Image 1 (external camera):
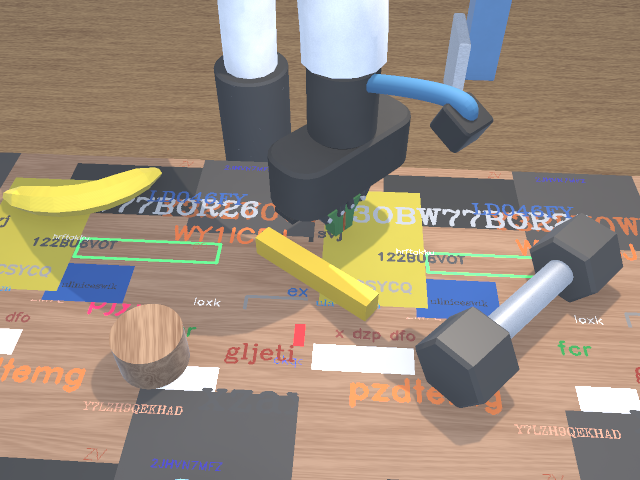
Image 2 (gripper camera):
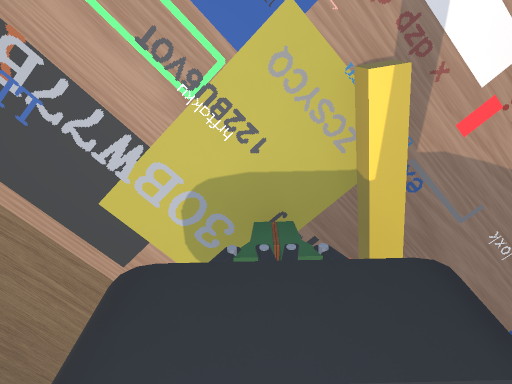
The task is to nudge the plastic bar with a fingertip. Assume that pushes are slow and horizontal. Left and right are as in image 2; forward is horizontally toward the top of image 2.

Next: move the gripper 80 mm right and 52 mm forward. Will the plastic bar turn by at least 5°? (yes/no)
yes
